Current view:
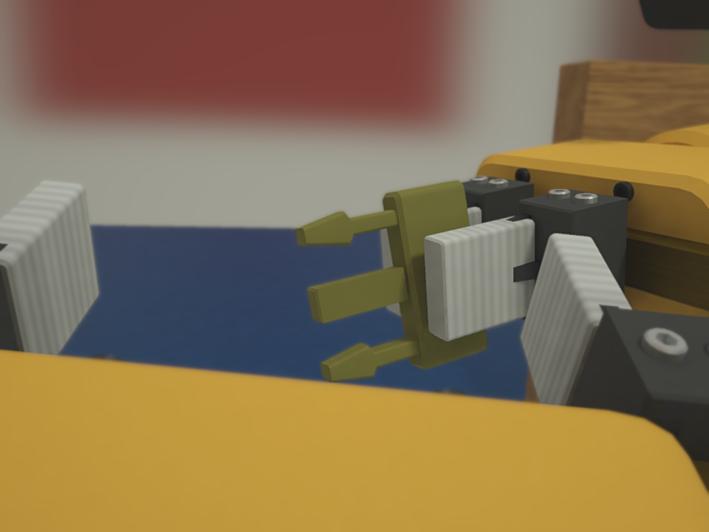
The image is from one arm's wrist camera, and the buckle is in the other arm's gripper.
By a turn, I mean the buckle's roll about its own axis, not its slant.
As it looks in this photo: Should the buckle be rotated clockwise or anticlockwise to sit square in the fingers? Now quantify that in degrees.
11° clockwise
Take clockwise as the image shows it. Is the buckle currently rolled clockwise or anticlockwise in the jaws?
anticlockwise
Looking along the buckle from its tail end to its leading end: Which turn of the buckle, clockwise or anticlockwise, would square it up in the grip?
anticlockwise
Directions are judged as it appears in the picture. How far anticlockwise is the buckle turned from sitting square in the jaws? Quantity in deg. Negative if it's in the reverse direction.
11
